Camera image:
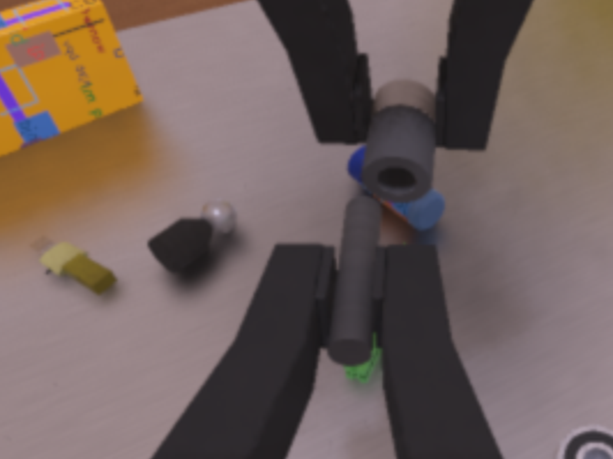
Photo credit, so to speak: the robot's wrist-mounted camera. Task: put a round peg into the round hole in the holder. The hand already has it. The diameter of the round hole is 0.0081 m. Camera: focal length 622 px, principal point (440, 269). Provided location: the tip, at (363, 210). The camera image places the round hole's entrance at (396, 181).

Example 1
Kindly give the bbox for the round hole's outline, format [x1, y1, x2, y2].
[377, 167, 415, 193]
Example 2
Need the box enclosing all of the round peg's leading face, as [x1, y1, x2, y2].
[345, 196, 381, 223]
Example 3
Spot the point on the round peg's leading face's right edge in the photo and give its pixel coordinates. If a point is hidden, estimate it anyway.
(381, 212)
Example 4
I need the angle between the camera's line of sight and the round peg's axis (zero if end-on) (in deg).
40 degrees
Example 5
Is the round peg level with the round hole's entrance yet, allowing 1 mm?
no
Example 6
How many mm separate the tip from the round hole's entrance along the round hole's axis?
4.2 mm
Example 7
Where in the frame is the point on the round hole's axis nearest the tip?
(394, 195)
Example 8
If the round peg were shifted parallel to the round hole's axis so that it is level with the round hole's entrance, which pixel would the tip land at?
(365, 195)
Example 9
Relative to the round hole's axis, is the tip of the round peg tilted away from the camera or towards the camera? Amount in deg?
away, 11 degrees
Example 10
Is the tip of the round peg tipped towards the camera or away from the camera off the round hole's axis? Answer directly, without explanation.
away
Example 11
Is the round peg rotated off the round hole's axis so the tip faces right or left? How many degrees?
left, 3 degrees
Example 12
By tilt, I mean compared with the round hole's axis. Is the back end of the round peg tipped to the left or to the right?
right
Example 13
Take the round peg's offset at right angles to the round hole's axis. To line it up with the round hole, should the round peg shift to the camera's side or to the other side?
the camera's side
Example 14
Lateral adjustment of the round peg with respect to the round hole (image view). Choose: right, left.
Right
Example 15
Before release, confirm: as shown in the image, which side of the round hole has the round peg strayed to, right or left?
Left
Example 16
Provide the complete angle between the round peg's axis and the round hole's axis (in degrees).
12 degrees
